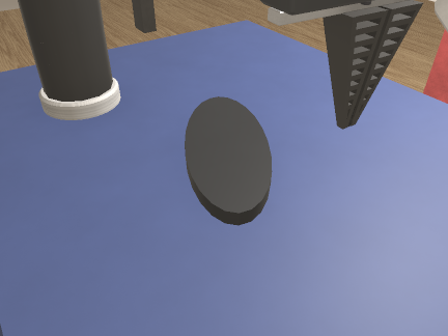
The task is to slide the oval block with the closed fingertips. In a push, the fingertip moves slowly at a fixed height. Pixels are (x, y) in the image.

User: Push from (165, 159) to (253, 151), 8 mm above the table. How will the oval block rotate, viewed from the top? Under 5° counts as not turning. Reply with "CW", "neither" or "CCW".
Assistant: CCW
